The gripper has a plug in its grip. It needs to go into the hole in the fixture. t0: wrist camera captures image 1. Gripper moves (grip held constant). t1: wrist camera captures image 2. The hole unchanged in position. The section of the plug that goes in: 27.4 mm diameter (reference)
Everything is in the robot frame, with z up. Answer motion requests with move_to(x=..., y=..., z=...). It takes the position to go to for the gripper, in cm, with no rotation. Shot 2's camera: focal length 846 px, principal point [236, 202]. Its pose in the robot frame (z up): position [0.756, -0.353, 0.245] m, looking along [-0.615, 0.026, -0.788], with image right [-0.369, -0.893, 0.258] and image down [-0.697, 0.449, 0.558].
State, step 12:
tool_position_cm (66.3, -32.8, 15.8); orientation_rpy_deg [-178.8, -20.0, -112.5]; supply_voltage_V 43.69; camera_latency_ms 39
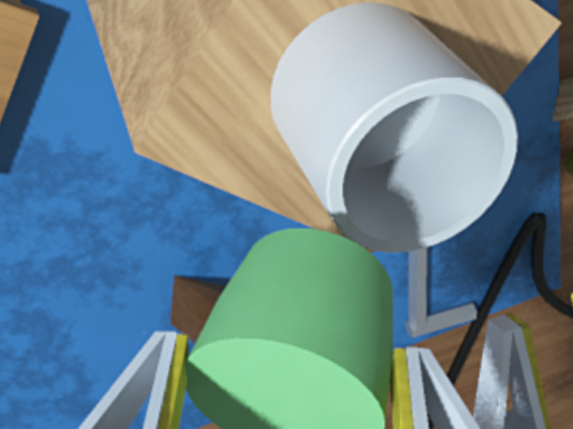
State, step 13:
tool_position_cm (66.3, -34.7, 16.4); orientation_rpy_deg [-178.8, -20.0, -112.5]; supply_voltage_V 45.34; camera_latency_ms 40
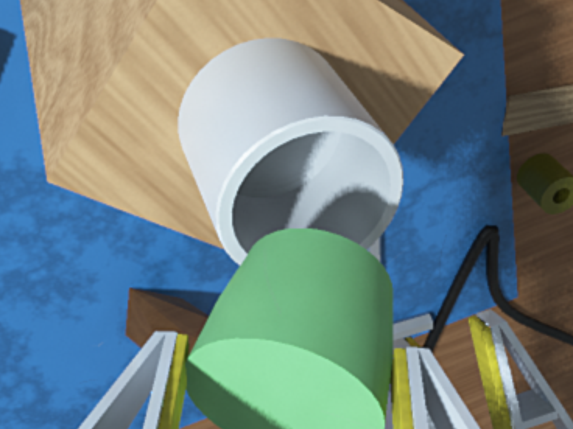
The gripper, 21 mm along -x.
move_to(x=64.2, y=-34.7, z=16.4)
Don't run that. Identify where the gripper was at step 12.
(66.3, -32.8, 15.8)
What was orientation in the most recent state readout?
[-178.8, -20.0, -112.5]
